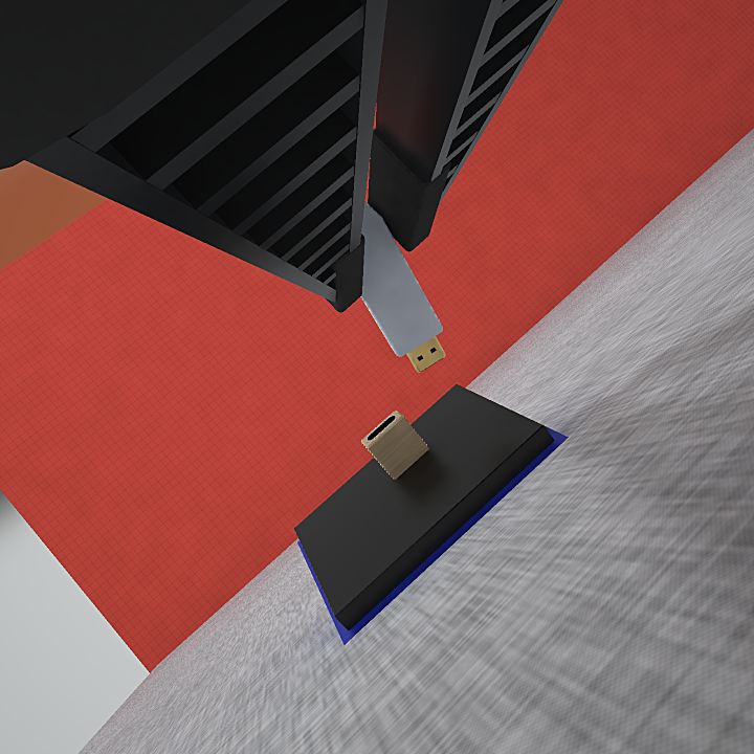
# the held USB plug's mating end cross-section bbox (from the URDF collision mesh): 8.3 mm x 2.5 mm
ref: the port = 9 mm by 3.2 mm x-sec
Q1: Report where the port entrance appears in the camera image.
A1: x=381, y=428
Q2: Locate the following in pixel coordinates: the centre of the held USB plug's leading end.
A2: x=431, y=363
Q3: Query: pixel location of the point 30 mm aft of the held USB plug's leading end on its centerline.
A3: x=371, y=258
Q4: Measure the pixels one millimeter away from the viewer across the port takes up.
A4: 1.7
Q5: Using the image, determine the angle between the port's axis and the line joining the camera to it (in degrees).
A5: 66 deg
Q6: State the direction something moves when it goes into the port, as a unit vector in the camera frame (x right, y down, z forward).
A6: [0.59, 0.73, 0.34]
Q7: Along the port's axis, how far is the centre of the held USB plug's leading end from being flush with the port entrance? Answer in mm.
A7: 5.0 mm
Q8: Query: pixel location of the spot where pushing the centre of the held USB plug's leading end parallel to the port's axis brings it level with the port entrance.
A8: x=442, y=378
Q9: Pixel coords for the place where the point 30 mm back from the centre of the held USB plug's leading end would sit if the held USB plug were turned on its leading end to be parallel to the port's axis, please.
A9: x=358, y=266
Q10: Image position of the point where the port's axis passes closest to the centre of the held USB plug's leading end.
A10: x=369, y=413
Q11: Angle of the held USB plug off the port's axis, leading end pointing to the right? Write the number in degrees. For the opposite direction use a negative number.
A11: -6
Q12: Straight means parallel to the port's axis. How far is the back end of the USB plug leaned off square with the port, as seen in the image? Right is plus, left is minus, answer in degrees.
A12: 6°
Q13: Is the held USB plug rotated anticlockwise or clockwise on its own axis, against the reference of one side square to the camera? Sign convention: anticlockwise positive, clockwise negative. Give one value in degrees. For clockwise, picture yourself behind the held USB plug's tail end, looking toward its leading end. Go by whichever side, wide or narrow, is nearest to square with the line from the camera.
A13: 4
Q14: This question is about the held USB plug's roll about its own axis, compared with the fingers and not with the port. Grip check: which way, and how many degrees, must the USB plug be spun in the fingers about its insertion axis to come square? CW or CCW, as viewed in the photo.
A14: CCW 12°
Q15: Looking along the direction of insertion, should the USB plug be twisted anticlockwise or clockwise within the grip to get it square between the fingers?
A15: anticlockwise
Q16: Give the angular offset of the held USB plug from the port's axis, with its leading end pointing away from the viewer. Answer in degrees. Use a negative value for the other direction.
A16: 2
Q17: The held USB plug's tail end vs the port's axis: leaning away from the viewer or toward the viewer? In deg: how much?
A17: toward, 2 deg
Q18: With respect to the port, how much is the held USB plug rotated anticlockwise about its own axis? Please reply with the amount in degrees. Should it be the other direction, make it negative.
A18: -10
